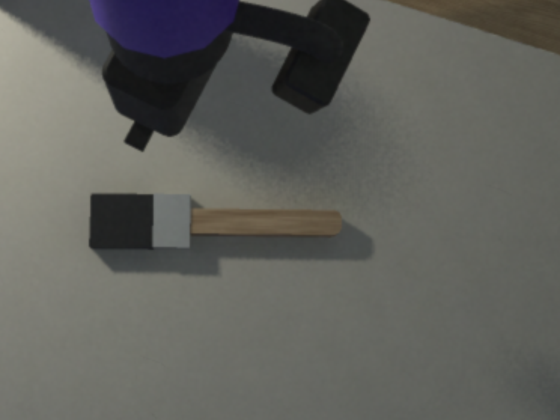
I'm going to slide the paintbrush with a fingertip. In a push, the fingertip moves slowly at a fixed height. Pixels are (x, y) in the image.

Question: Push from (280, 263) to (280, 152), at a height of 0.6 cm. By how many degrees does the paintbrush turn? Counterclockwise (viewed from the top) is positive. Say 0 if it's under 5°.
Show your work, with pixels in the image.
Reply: In the image, it goes mostly up.
The center of mass is at (195, 222).
The push's line passes right of the center of mass.
Pushing up, right of the center of mass, turns it counterclockwise.
Answer: 38
